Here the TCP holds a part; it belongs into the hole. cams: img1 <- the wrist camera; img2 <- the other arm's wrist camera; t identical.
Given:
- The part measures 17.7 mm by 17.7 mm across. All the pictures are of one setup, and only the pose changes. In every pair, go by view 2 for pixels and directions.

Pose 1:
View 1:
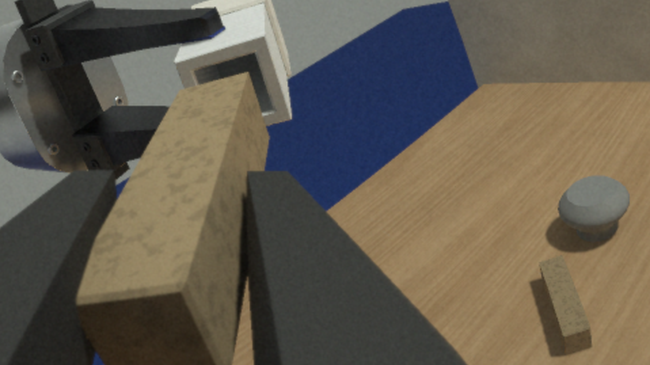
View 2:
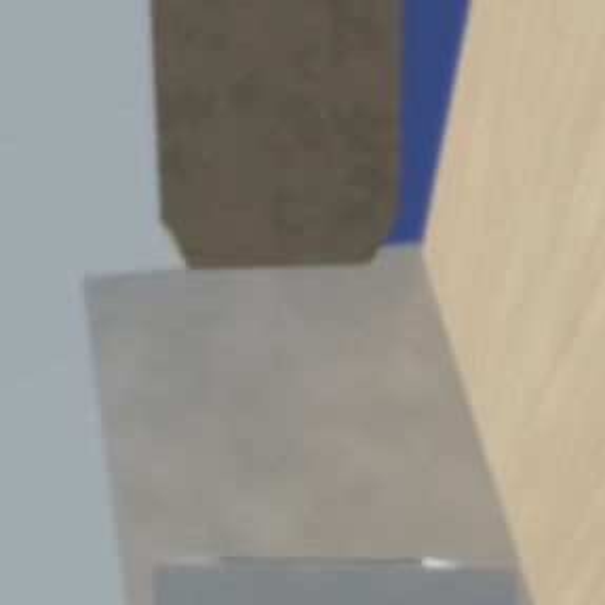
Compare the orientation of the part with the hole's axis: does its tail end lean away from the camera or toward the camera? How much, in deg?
Toward, 4.2°
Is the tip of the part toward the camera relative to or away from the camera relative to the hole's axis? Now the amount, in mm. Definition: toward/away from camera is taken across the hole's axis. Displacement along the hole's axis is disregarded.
Away, 0.1 mm
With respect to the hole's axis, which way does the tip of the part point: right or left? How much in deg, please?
Right, 1.9°
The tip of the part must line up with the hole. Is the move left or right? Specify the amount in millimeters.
Right, 4.5 mm
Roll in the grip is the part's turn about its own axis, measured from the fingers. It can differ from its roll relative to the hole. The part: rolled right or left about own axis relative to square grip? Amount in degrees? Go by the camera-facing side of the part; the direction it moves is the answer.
Right, 18.6°

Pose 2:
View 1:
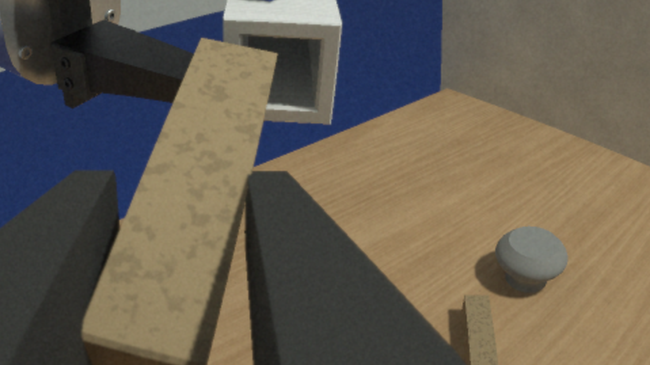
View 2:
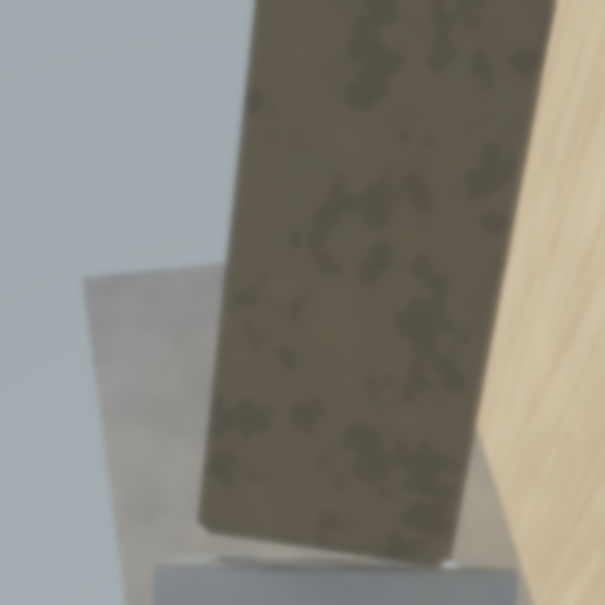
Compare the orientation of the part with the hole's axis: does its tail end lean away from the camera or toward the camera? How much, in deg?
Toward, 5.5°
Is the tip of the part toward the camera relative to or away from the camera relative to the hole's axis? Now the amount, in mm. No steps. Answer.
Toward, 10.6 mm
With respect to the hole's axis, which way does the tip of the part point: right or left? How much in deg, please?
Left, 7.3°
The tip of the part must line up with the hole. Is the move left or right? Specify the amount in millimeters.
Left, 0.4 mm
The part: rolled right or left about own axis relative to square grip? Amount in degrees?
Left, 6.1°
